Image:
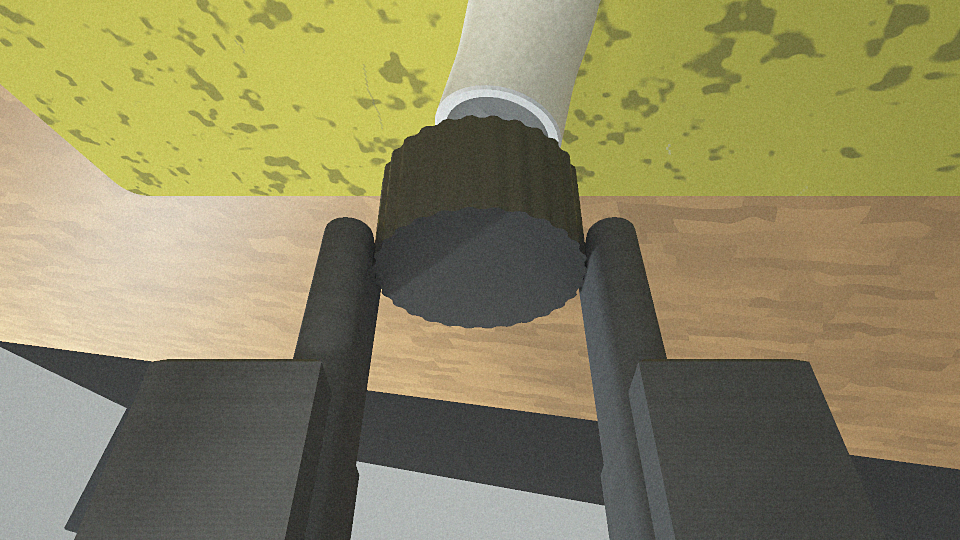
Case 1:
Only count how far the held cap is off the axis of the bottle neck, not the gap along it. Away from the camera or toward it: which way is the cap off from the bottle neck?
toward
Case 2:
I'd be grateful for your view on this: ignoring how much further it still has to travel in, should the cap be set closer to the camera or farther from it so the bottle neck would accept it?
farther
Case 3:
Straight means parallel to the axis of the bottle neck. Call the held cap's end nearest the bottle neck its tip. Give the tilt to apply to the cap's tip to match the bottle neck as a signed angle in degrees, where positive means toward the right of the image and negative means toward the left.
+12°
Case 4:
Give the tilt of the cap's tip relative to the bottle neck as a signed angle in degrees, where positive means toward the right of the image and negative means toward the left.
-12°
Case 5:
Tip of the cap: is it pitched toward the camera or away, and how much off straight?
Away, 7°
